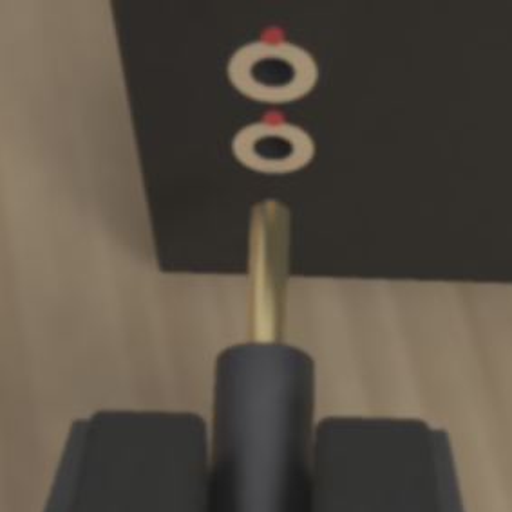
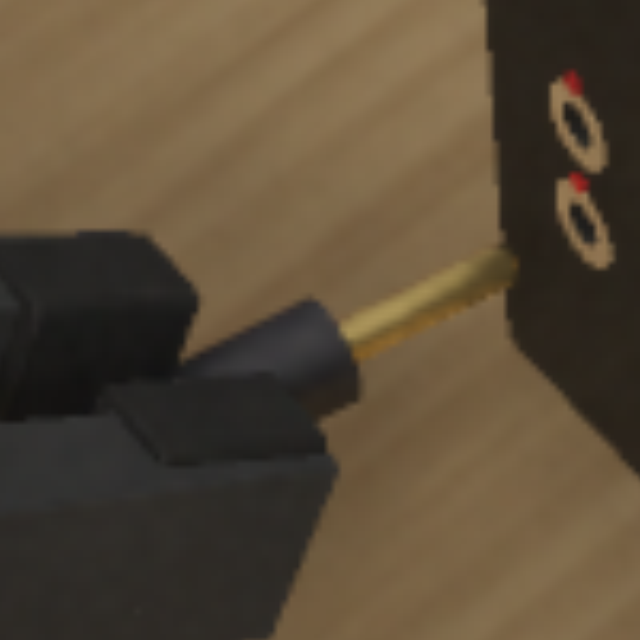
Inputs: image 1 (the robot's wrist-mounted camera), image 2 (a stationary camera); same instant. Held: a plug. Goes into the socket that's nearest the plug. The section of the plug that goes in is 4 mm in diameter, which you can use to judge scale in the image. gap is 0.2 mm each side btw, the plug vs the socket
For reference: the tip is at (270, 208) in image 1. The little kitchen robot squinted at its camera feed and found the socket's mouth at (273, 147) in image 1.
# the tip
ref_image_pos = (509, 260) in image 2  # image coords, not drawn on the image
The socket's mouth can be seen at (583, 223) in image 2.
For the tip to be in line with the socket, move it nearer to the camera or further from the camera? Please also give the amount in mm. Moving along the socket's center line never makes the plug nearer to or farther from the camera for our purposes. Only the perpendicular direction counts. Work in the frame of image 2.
Nearer, 0.1 mm
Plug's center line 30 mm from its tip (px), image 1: (261, 479)
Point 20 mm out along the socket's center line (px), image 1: (267, 314)
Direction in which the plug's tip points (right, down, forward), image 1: [0.01, -0.94, 0.35]
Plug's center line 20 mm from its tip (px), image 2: (310, 360)
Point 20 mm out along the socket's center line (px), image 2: (386, 322)
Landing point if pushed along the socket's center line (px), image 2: (582, 223)
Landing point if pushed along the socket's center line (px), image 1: (272, 148)
